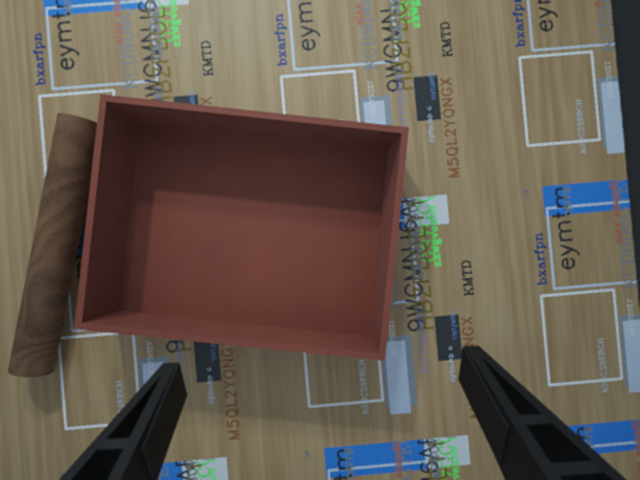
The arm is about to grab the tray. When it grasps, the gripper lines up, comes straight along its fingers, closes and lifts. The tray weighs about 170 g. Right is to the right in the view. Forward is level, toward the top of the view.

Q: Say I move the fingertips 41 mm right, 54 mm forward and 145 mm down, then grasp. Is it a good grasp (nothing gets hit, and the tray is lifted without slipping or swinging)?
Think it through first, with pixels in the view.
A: Open fingertips: [320, 219] and [441, 213]
Their height above the table: 27 mm
Way in: clear.
The fingers overlap it by 27 mm from their tips.
Width at the pads: 7 mm
Once gripped, the pads press on it head-on.
Weight: about 170 g
Center of mass: [251, 229]
The pads can hold that.
Answer: Yes
